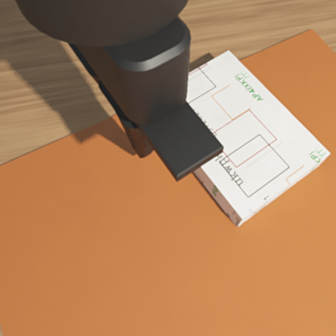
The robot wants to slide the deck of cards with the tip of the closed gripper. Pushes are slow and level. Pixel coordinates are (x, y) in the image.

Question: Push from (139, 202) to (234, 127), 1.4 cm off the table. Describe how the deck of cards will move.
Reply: It slides along with almost no turn.
